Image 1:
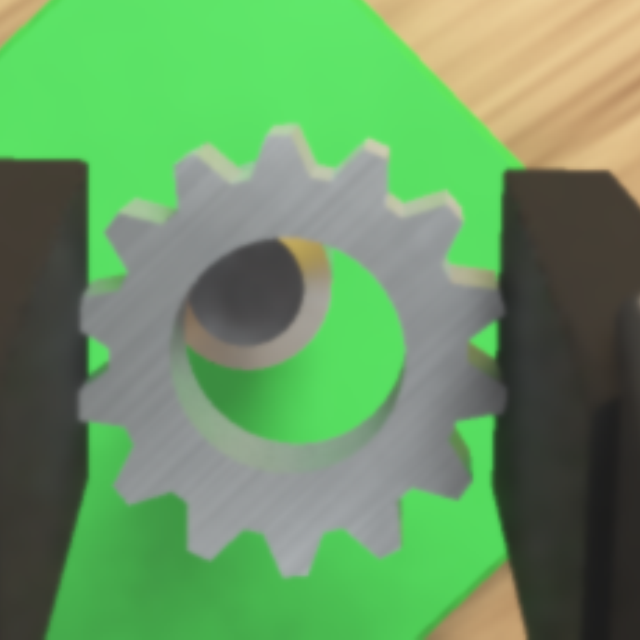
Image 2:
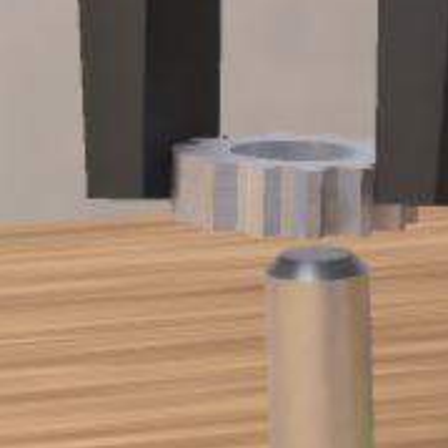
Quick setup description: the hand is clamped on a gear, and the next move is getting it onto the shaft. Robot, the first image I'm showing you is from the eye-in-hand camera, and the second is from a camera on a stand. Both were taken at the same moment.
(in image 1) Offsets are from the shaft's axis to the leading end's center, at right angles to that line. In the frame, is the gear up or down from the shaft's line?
It's down from the line in the frame.
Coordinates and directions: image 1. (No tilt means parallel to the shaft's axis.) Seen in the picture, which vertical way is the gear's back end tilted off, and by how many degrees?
Down, 2°
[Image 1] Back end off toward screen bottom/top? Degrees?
Toward screen bottom, 2°
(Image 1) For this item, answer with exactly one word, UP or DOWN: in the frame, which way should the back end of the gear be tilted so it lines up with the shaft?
UP
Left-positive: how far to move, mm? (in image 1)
4 mm
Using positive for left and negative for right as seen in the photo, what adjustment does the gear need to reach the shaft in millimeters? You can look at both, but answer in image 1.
+4 mm
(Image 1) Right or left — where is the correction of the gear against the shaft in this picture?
Left
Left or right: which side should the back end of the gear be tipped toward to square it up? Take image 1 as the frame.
Right
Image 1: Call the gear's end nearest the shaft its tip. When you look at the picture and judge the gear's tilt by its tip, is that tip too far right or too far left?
The tip is too far right.
